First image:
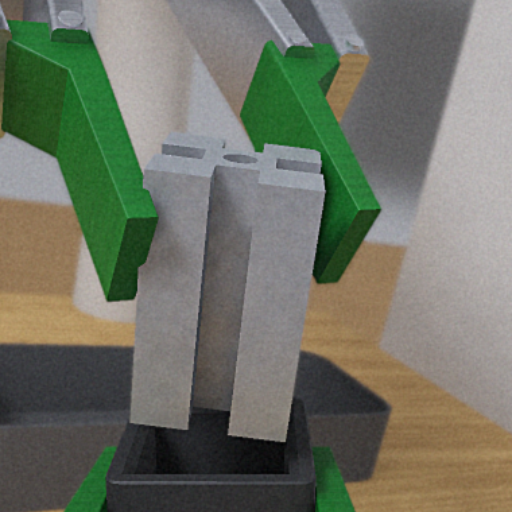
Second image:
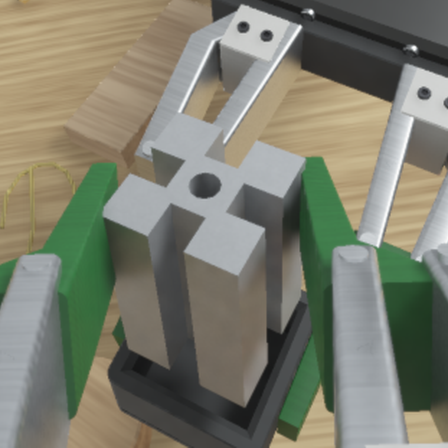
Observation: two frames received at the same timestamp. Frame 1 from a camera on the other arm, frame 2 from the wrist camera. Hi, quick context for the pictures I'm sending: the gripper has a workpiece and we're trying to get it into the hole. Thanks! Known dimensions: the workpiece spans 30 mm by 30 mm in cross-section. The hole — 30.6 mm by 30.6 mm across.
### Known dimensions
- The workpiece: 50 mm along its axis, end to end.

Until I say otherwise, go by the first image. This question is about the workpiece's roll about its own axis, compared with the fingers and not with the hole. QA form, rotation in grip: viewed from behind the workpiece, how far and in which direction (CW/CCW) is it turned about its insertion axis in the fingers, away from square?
28° CW
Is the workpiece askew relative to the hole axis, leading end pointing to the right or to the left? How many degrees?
left, 6°
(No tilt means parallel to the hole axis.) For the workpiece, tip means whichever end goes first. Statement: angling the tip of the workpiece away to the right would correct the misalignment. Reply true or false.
true
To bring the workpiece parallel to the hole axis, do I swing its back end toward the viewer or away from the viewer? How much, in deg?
away, 9°
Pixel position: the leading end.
[215, 392]
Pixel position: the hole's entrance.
[215, 434]
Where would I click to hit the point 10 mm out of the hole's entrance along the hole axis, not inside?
[214, 391]
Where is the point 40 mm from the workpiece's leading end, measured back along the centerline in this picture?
[234, 209]
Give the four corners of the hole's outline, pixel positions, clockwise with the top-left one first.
[153, 405], [285, 405], [289, 469], [132, 469]
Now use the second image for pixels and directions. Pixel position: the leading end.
[216, 321]
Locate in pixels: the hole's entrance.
[216, 337]
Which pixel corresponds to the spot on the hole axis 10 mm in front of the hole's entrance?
[216, 322]
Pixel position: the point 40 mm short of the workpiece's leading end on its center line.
[207, 216]
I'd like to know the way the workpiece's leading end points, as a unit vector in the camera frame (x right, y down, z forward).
[0.04, 0.77, 0.63]
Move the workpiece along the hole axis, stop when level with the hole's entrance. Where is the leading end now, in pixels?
[216, 336]
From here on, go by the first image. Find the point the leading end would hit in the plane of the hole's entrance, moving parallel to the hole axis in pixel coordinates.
[215, 435]
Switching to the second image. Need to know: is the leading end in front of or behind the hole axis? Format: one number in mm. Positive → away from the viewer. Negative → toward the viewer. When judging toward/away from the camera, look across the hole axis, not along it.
0.3
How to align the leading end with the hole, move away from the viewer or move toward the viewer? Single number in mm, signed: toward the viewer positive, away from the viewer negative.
0.3
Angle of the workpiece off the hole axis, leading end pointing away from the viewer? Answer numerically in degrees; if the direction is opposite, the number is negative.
-11
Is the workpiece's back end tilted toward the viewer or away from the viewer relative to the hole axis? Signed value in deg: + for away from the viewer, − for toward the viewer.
11
